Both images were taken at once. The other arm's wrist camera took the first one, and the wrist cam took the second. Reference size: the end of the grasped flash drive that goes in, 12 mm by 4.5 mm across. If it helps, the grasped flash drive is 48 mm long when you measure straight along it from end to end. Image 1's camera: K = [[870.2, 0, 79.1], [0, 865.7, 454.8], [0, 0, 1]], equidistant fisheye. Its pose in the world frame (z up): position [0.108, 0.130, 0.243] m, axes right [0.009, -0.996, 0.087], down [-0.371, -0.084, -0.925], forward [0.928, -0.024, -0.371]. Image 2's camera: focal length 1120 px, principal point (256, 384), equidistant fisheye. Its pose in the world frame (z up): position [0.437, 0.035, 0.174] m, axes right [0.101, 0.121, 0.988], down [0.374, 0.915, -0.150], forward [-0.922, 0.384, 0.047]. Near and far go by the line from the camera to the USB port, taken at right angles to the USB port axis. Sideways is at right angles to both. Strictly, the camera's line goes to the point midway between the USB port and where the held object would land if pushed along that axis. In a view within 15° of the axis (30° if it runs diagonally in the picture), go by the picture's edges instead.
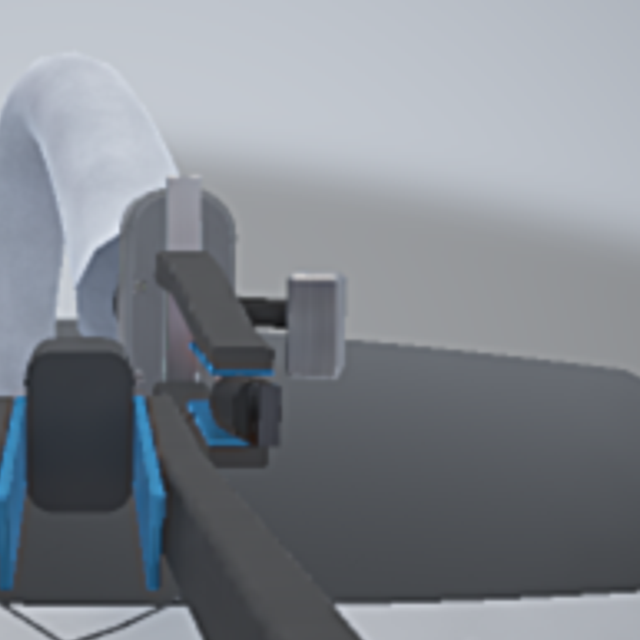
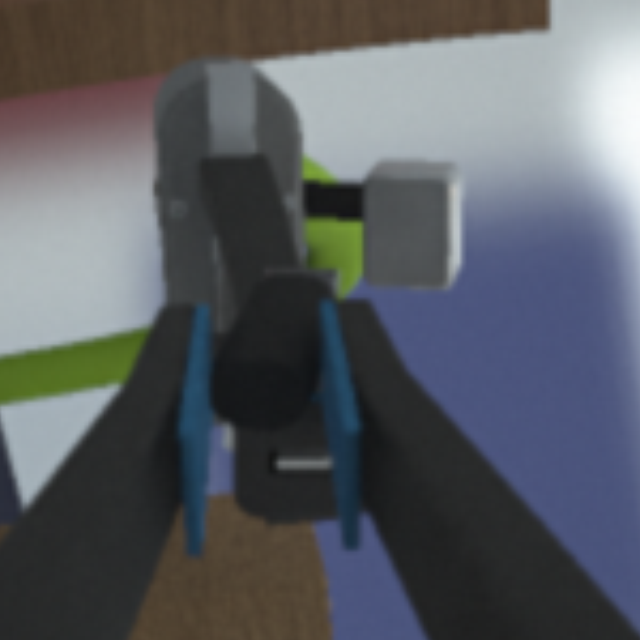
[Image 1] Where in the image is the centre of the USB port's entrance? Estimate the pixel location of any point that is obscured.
(95, 418)

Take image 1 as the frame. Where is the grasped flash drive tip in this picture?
(269, 416)

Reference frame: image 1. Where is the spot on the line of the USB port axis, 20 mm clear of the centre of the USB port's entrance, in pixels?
(93, 395)

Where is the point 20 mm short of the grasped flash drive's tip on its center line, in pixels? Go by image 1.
(249, 409)

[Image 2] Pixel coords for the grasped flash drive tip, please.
(302, 281)

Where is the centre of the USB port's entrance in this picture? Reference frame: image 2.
(304, 461)

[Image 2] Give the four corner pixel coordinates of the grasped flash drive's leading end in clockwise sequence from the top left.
(265, 267), (338, 269), (338, 295), (266, 294)

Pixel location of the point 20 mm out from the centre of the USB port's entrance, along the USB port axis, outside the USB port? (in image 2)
(309, 517)

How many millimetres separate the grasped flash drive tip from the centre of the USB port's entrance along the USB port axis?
1 mm

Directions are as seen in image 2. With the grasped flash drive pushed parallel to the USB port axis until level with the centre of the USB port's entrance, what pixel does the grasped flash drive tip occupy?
(301, 279)

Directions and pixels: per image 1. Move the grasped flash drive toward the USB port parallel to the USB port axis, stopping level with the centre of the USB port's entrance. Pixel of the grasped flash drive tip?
(270, 417)

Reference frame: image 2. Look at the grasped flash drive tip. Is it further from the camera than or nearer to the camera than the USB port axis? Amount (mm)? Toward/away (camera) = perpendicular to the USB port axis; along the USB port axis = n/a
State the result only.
Nearer, 33 mm
